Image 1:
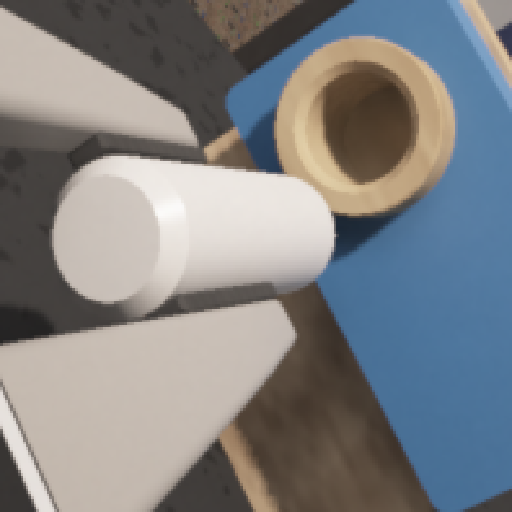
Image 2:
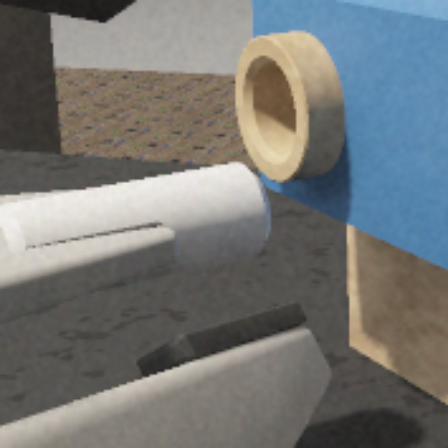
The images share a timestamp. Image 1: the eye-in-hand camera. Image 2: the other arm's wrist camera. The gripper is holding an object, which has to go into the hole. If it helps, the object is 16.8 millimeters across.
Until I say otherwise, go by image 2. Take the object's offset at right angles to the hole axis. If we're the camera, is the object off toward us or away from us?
toward us

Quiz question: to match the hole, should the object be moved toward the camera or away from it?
Away from it

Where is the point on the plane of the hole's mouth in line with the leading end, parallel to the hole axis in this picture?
(300, 198)

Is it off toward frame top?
No

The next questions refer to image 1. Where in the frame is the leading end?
(284, 234)

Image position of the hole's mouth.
(354, 126)

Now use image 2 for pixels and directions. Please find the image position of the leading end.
(253, 207)

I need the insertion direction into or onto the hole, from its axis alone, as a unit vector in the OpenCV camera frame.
[0.86, -0.16, 0.49]

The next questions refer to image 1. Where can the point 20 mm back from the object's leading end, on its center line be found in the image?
(221, 235)

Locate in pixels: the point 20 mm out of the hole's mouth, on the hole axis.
(305, 112)

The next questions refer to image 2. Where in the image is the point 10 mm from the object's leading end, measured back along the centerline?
(202, 218)

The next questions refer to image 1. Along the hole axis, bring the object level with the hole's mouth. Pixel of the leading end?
(309, 233)

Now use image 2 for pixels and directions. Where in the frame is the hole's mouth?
(268, 109)

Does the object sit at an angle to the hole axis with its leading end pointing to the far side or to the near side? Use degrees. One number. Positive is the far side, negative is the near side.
0

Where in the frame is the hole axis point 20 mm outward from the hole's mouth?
(169, 125)

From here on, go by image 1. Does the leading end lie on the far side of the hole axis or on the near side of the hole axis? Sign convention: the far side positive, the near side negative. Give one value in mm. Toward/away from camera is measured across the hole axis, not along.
5.2

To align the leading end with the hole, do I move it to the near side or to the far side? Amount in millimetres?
5.2 mm to the near side

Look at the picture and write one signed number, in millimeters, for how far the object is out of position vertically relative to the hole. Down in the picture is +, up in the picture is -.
+17.0 mm

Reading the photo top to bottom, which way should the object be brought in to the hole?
Toward the top

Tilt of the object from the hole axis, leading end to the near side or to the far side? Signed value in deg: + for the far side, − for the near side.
0
